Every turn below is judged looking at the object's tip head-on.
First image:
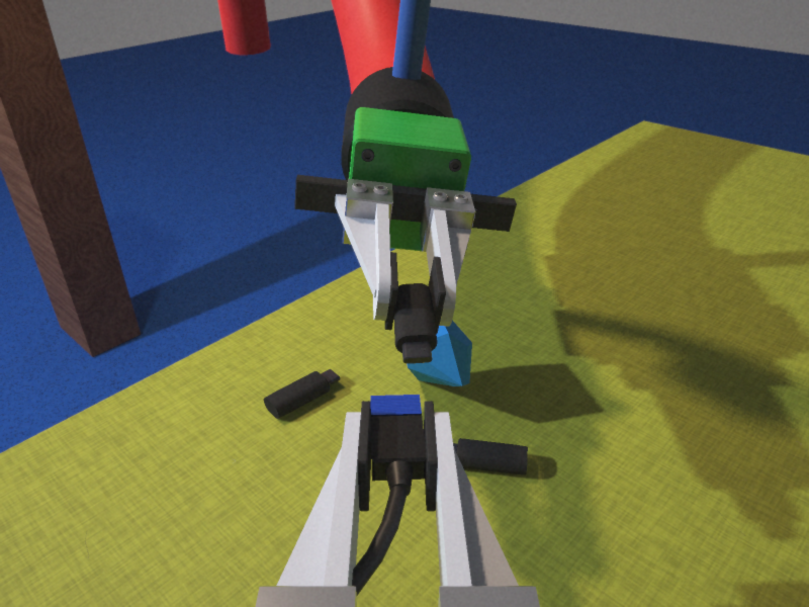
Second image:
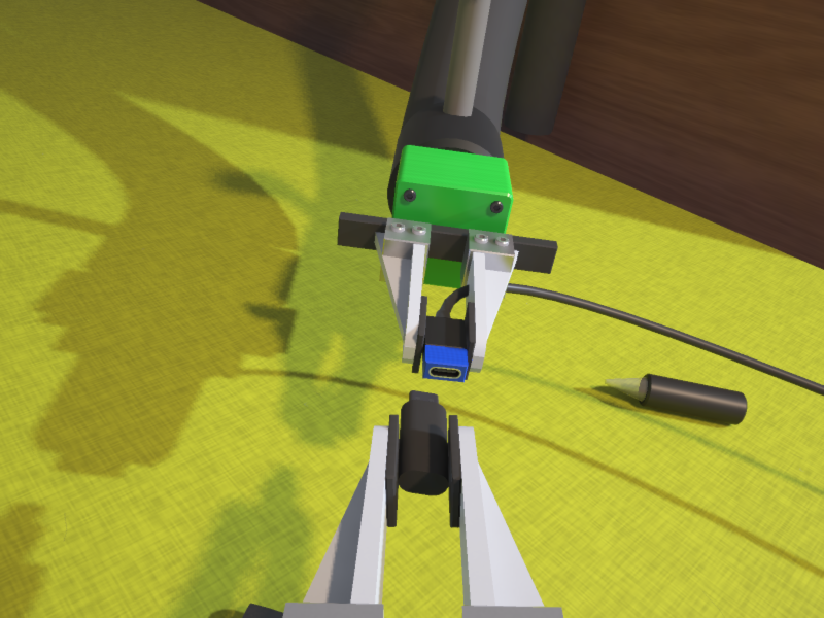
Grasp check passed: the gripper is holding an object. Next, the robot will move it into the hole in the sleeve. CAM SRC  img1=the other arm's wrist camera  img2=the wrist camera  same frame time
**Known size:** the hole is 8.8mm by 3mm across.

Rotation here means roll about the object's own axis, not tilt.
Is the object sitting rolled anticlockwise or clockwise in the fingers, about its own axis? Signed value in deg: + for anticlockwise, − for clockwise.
+11
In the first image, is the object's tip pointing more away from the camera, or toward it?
toward
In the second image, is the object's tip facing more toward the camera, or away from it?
away
